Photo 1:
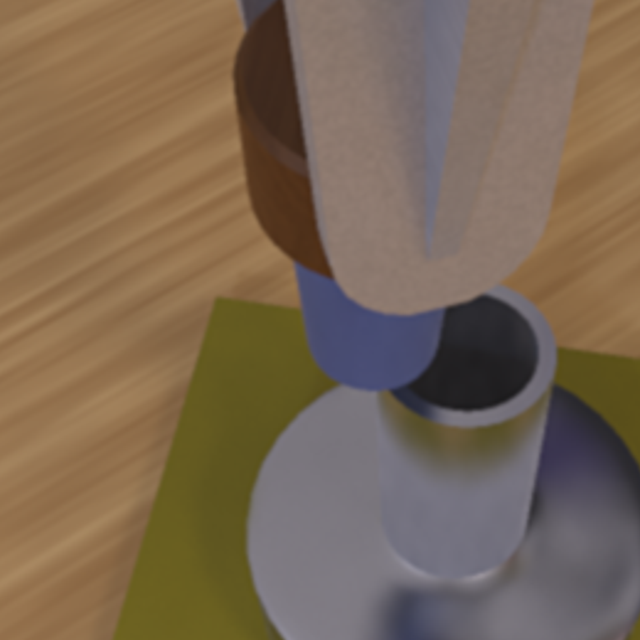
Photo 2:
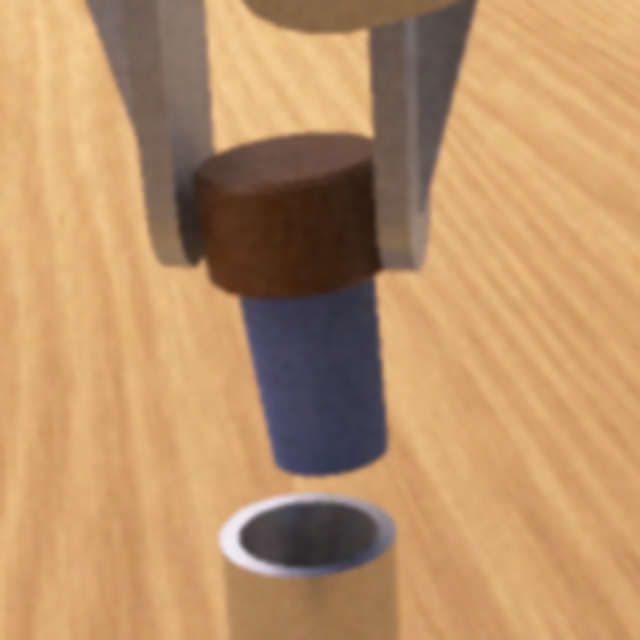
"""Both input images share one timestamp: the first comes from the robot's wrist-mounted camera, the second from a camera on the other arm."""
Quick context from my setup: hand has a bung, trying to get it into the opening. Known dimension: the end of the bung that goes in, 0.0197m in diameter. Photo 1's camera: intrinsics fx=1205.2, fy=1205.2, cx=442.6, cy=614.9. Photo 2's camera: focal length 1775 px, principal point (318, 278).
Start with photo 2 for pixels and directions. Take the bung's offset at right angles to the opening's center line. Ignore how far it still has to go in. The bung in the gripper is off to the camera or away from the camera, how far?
Away from the camera, 12.3 mm.

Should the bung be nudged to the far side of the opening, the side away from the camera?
No

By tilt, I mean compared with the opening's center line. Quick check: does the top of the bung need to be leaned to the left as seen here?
No.

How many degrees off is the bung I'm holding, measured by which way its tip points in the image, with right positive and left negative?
5°

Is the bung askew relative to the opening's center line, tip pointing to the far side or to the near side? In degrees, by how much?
Near side, 1°
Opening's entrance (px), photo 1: (465, 350)
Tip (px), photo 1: (372, 333)
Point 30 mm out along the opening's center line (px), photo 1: (477, 190)
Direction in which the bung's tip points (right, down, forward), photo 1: [-0.06, 0.34, 0.94]
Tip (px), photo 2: (331, 451)
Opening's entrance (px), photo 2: (308, 533)
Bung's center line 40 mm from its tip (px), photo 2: (293, 195)
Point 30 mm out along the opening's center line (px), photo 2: (297, 338)
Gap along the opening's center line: 6.9 mm
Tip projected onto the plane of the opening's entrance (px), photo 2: (333, 493)
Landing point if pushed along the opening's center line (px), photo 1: (374, 365)

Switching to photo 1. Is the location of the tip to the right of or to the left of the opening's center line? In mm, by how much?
Left, 12.6 mm

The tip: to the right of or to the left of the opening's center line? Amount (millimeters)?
Left, 12.6 mm
